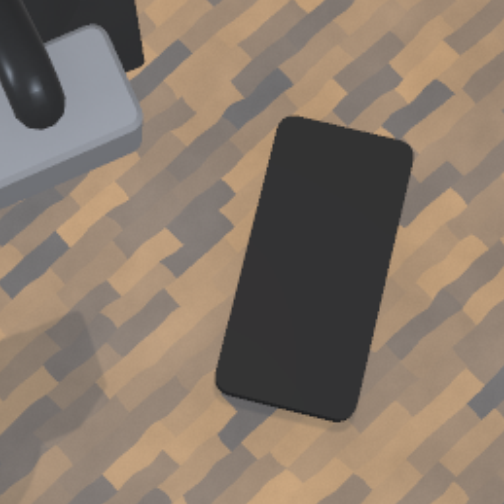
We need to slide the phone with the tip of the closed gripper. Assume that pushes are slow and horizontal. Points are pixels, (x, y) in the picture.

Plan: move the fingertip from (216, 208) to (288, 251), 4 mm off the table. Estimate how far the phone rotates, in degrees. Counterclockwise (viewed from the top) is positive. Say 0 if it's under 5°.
0
